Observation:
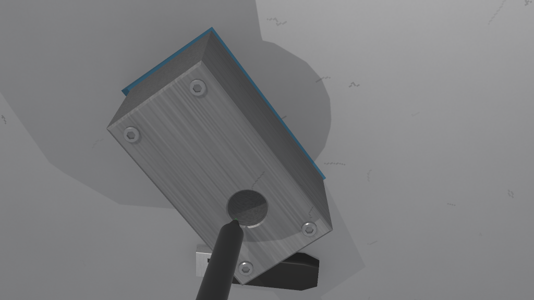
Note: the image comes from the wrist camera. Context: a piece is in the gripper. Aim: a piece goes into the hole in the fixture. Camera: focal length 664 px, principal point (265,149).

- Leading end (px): (236,219)
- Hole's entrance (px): (247,209)
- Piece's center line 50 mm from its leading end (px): (212,298)
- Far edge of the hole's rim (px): (246,226)
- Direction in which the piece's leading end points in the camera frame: [0.07, -0.26, 0.96]
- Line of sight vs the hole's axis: 27.5 degrees
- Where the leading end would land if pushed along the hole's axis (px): (237,209)
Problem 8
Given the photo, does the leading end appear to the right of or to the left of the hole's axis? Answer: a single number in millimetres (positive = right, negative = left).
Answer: -3
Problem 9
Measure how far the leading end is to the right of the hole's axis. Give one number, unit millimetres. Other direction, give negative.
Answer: -3
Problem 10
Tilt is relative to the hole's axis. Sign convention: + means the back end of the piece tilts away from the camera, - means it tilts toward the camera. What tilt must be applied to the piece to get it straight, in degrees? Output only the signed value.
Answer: +6.7
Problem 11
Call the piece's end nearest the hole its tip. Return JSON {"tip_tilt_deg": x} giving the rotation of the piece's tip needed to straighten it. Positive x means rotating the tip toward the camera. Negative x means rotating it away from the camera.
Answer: {"tip_tilt_deg": 6.7}
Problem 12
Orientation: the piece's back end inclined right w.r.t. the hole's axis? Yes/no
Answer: No
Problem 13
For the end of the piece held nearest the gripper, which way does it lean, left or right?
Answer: left
